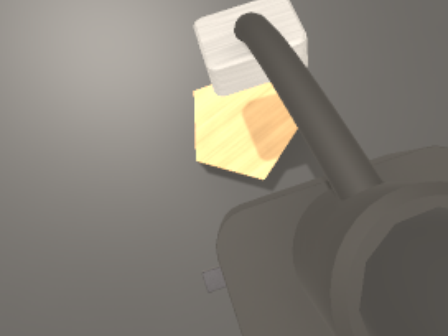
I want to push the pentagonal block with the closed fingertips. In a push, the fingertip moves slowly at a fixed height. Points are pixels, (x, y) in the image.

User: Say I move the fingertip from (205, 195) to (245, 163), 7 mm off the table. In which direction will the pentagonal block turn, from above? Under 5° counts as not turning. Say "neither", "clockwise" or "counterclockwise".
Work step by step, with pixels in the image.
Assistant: In the image, it goes mostly right.
The center of mass is at (242, 125).
The push's line passes below the center of mass.
Pushing right, below the center of mass, turns it counterclockwise.
Answer: counterclockwise
